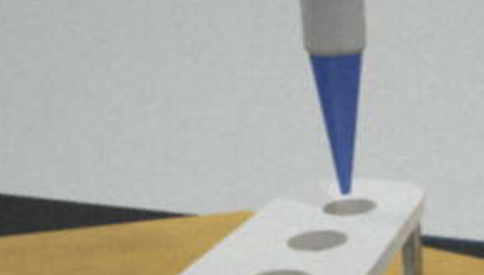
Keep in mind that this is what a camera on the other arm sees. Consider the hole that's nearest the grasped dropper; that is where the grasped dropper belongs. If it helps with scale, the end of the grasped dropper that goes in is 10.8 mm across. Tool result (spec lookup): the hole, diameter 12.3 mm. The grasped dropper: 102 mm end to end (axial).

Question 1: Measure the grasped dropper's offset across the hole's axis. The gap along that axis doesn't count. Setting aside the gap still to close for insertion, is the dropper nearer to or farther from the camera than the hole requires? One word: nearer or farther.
nearer
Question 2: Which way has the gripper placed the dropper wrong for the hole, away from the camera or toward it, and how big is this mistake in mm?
Toward the camera, 4.6 mm.
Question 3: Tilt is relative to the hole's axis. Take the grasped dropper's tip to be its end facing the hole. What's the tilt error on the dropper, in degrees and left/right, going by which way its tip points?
2° left
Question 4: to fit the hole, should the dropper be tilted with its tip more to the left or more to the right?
right
